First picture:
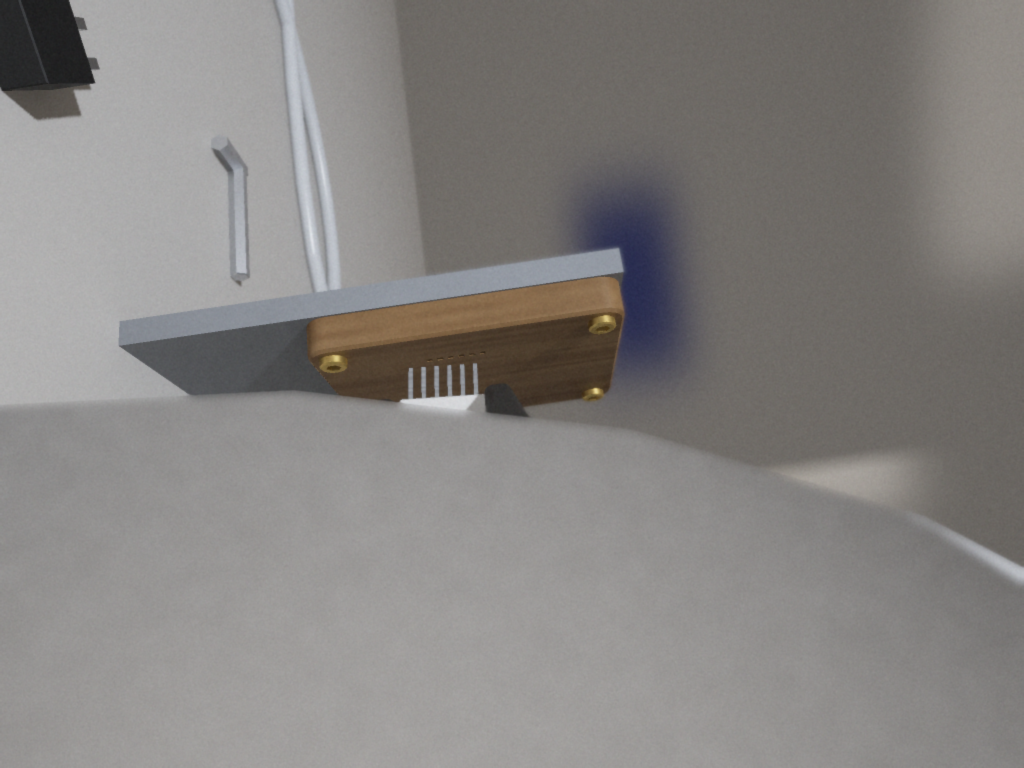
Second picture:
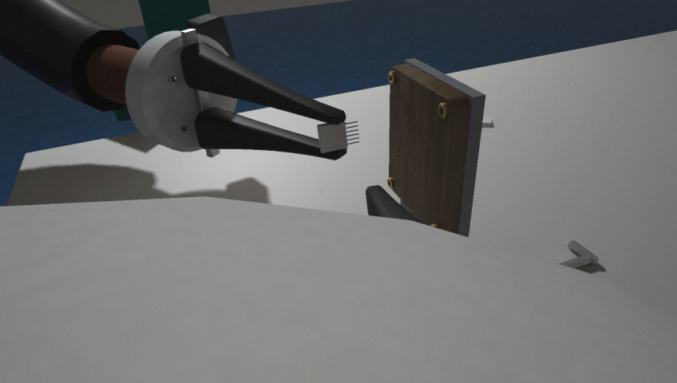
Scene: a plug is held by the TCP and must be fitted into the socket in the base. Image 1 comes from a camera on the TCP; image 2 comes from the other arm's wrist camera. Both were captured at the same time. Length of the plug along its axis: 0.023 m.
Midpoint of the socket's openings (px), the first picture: (456, 356)
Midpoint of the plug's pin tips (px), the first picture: (443, 366)
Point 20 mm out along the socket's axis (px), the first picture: (465, 437)
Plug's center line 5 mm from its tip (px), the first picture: (443, 389)
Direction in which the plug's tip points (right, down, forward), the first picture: [-0.06, -0.90, 0.44]
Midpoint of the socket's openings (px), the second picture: (399, 145)
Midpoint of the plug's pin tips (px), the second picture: (358, 131)
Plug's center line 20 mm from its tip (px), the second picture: (324, 138)
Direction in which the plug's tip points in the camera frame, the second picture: [0.97, -0.21, 0.13]
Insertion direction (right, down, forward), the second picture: [0.94, -0.21, 0.26]
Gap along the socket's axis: 12.7 mm
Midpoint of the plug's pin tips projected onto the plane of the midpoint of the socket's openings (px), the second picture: (379, 127)
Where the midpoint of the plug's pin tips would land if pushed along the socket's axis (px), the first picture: (436, 308)
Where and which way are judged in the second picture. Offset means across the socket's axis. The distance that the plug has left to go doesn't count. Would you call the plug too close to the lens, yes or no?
No
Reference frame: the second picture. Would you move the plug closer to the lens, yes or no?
Yes
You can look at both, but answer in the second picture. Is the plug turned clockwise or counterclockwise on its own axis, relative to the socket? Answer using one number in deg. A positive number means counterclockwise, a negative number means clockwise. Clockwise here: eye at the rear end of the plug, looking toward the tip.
-2
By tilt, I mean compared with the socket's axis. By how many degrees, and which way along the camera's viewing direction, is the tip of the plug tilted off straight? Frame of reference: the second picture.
8° toward the camera
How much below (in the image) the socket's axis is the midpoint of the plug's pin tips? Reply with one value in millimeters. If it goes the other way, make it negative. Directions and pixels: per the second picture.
-11.6
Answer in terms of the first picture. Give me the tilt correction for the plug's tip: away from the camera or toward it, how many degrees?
Toward the camera, 6°
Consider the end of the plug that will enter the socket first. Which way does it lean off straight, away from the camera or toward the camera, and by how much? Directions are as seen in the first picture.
Away from the camera, 6°
